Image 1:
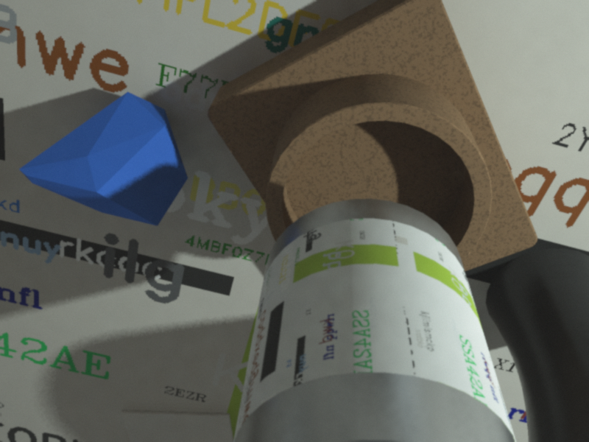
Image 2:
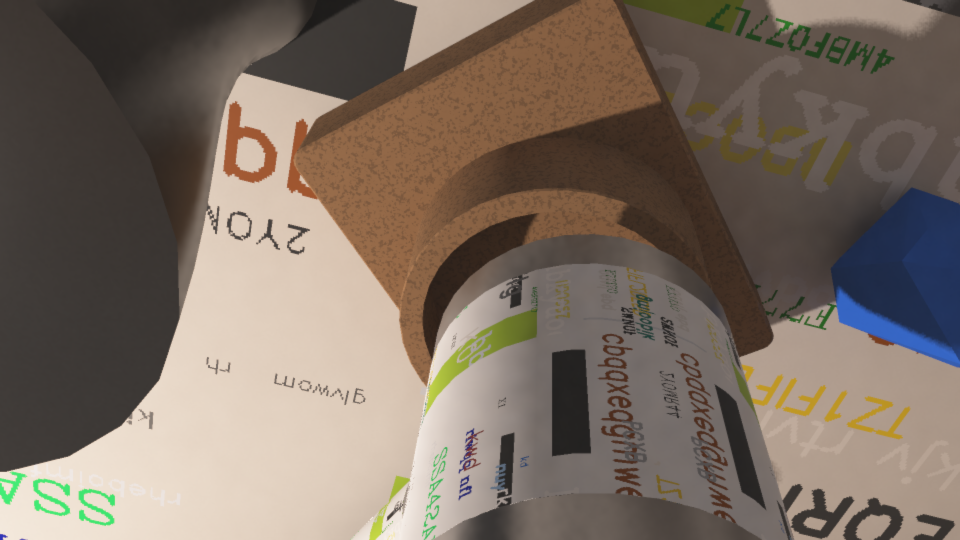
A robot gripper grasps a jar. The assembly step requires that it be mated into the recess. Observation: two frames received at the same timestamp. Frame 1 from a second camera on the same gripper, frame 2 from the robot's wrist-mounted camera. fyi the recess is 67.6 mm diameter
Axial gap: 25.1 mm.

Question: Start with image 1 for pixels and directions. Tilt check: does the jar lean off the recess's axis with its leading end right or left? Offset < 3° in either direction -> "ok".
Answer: ok
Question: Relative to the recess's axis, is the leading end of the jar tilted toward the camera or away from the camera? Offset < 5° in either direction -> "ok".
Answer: ok
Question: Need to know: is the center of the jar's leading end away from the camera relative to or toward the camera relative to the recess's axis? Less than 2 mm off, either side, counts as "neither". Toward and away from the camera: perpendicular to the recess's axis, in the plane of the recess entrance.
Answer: away
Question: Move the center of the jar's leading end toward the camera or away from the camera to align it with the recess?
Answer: toward
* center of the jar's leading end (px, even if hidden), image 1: [362, 279]
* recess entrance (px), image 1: [376, 209]
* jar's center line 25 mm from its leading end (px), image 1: [365, 332]
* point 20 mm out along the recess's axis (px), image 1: [379, 241]
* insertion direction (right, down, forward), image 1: [0.07, -0.54, 0.84]
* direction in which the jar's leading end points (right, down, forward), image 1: [0.07, -0.54, 0.84]
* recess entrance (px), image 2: [555, 329]
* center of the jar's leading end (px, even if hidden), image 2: [581, 355]
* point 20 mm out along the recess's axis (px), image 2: [555, 380]
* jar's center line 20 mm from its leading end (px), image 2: [584, 417]
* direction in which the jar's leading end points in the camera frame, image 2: [0.07, -0.54, 0.84]
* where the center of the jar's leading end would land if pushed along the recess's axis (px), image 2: [578, 291]
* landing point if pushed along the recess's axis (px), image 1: [360, 236]
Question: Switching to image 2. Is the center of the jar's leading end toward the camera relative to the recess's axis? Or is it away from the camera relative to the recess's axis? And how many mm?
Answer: 11 mm toward
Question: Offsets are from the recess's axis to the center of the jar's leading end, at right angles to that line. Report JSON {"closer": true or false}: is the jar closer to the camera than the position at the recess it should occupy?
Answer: {"closer": true}
